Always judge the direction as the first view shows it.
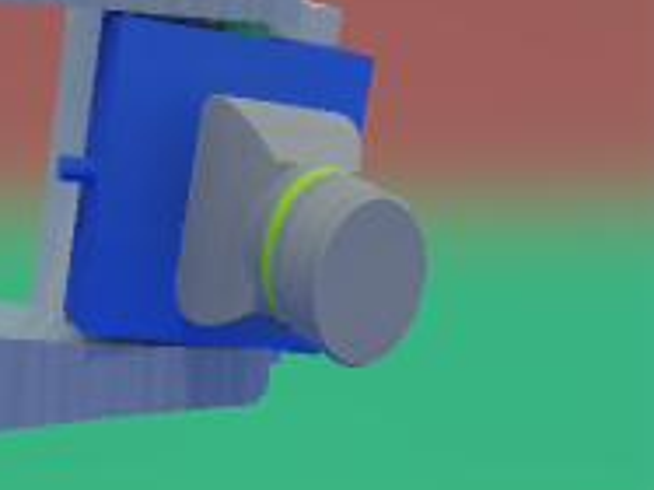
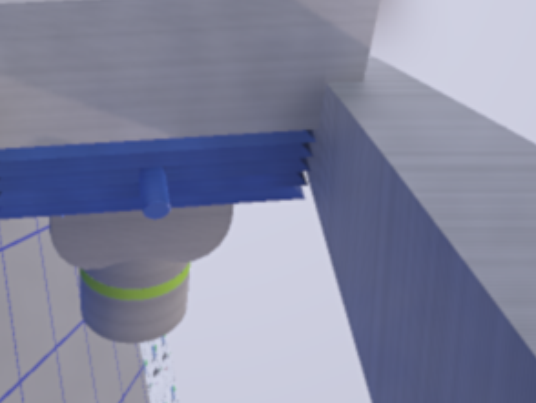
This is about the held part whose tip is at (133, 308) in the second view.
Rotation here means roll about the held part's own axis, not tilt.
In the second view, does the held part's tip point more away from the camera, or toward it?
away

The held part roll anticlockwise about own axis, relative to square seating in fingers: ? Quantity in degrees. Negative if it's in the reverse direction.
-5
